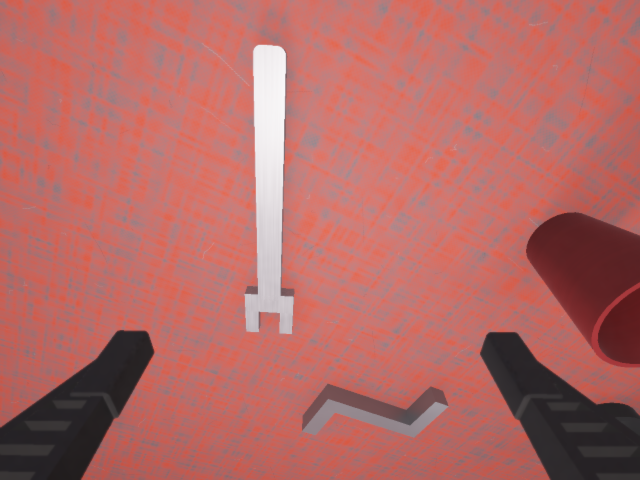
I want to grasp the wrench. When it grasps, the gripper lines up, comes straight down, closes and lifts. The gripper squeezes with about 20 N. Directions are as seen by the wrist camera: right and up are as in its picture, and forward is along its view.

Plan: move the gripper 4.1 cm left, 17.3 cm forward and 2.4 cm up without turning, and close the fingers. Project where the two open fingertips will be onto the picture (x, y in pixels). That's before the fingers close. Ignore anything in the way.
(210, 245) and (326, 246)

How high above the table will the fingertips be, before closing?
0.8 cm

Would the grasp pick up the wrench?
Yes

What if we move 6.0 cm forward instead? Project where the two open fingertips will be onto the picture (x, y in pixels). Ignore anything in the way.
(218, 301) and (418, 302)

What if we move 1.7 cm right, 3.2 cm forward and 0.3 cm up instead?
(239, 307) and (484, 309)

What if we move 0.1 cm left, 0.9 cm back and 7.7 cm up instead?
(130, 51) and (497, 55)

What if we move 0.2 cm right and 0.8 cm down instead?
(159, 370) and (488, 371)

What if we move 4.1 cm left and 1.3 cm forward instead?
(44, 329) and (335, 330)

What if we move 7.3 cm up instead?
(152, 84) and (482, 87)

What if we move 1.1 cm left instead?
(114, 341) and (444, 343)
